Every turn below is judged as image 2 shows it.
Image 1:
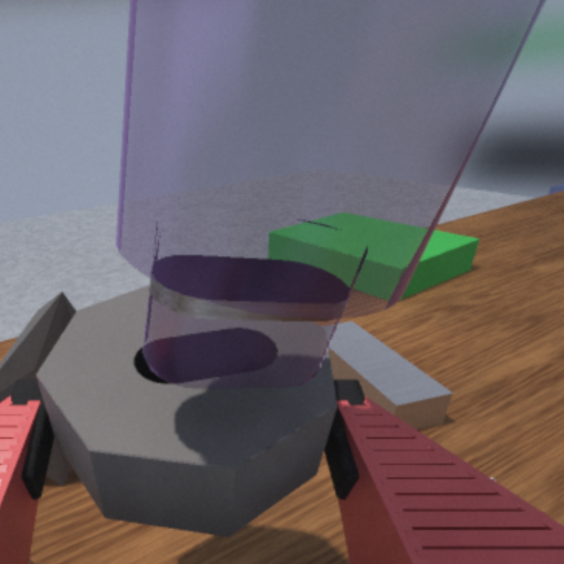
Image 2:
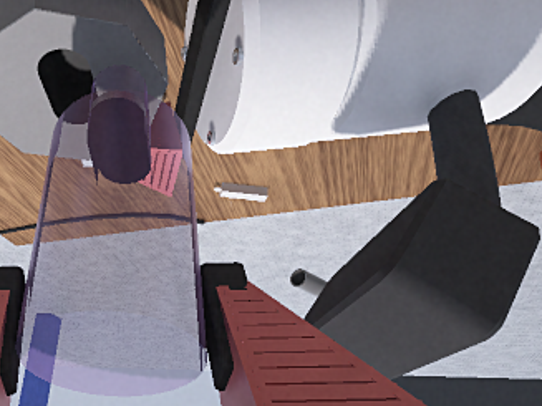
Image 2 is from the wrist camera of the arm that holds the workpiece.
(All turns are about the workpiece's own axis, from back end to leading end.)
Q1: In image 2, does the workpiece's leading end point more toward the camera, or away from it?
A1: away
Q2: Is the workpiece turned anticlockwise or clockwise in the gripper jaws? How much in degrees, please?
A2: anticlockwise, 9°
